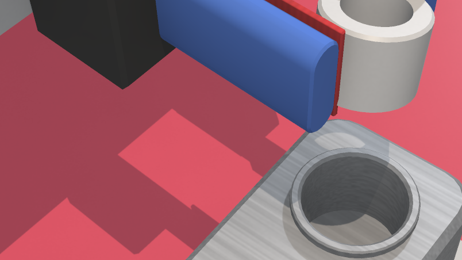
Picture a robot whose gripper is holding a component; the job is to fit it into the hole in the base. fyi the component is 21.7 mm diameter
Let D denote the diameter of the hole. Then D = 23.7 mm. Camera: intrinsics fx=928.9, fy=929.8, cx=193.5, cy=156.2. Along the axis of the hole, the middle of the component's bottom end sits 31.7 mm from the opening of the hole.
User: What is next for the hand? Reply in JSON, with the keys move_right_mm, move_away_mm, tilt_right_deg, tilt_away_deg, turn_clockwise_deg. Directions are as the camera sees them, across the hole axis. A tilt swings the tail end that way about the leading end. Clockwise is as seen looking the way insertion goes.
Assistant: {"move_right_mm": 1.7, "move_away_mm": -6.0, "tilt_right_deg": -3, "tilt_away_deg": -13, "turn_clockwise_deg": 0}

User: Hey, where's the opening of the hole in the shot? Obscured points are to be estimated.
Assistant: [354, 197]

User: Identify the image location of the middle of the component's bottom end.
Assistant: [362, 79]

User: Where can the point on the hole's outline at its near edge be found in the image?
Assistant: [349, 242]

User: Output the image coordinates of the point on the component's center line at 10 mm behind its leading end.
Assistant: [370, 36]

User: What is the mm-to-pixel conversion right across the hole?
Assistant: 4.6

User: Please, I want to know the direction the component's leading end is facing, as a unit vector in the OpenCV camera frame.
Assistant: [-0.05, 0.76, 0.64]

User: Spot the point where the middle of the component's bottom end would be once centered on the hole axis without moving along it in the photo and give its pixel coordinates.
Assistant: [368, 103]

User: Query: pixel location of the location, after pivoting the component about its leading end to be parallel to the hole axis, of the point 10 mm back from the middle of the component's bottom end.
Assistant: [366, 43]

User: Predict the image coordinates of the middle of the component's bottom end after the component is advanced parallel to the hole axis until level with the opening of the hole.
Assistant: [349, 174]
